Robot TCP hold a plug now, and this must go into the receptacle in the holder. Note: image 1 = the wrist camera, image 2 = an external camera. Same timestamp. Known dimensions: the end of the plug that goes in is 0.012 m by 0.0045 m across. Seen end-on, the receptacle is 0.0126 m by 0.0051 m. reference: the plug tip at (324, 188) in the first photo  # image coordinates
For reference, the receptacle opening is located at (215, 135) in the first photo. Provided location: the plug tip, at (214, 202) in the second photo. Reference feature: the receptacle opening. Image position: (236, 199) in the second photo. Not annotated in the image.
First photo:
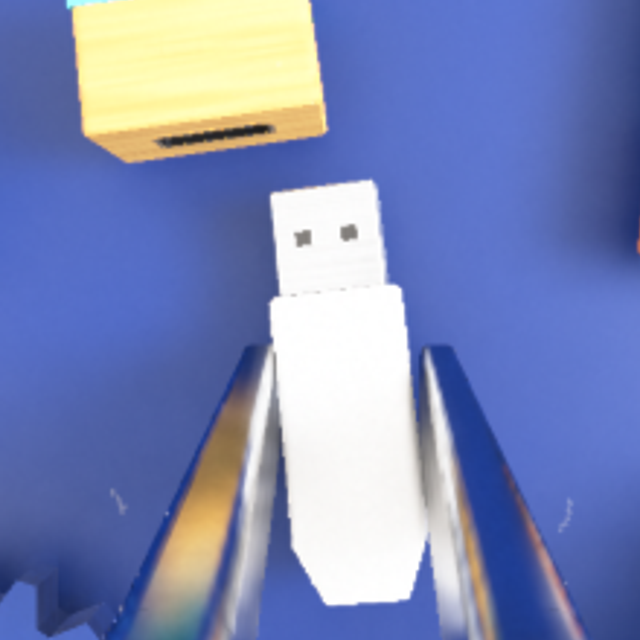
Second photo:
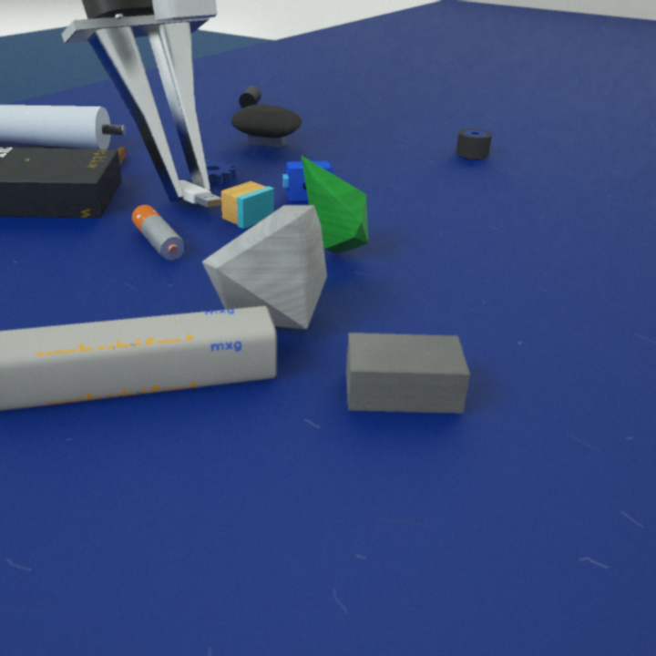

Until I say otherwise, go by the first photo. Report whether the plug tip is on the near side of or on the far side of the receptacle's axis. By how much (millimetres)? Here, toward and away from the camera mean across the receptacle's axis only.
Far side, 0.2 mm
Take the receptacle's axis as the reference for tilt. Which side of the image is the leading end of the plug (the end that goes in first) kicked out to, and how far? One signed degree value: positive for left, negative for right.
-2°
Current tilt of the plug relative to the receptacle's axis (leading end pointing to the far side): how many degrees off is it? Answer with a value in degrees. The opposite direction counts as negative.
0
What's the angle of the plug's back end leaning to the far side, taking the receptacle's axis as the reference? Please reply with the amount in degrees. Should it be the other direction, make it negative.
0
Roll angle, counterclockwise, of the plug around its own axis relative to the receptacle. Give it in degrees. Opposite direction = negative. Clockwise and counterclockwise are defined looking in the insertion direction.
9
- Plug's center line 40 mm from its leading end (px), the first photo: (363, 552)
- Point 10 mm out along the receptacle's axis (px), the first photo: (225, 220)
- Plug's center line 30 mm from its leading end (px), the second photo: (184, 190)
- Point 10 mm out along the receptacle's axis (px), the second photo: (226, 195)
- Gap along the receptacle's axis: 7.8 mm
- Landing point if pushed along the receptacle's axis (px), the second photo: (223, 206)
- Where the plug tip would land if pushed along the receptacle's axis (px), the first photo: (314, 123)
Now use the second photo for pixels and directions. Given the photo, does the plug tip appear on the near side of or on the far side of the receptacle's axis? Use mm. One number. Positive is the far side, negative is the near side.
-9.5
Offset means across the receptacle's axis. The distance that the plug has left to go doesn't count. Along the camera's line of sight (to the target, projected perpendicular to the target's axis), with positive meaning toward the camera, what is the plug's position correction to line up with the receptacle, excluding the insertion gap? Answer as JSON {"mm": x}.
{"mm": -9.5}
